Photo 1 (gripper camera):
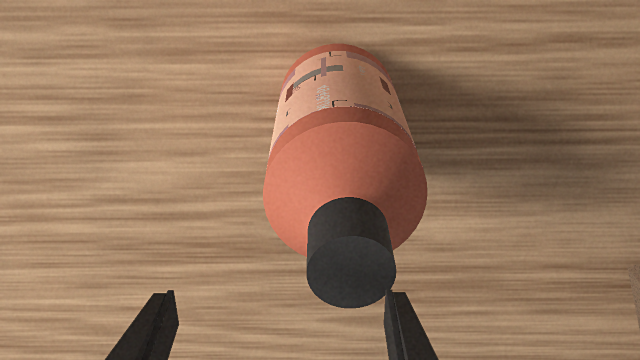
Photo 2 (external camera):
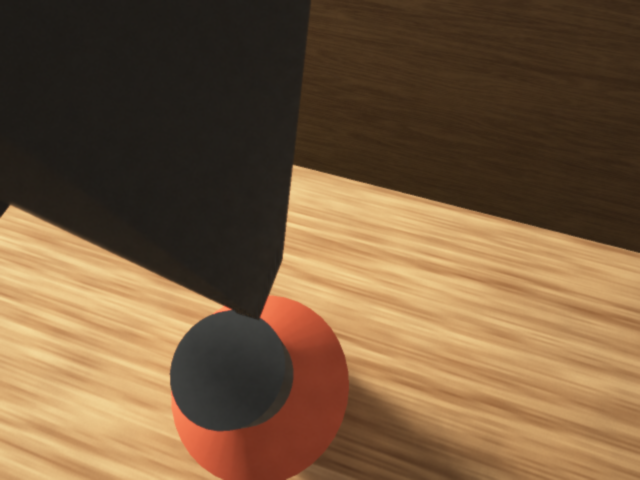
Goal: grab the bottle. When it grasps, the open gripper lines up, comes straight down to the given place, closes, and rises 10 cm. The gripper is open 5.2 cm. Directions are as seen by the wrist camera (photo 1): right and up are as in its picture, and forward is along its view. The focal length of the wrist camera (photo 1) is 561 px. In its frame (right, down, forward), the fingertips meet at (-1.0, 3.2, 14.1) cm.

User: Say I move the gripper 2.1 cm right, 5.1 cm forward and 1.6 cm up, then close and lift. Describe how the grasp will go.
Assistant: It's held firmly, and lifts cleanly.

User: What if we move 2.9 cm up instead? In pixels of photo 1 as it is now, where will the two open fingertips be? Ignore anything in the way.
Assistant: (177, 191) and (384, 190)

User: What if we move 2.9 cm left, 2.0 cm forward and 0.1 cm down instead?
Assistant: (91, 294) and (273, 293)

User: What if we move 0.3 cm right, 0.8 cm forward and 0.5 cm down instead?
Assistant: (195, 319) and (391, 318)

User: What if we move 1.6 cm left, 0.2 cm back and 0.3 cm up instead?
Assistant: (110, 296) and (321, 295)
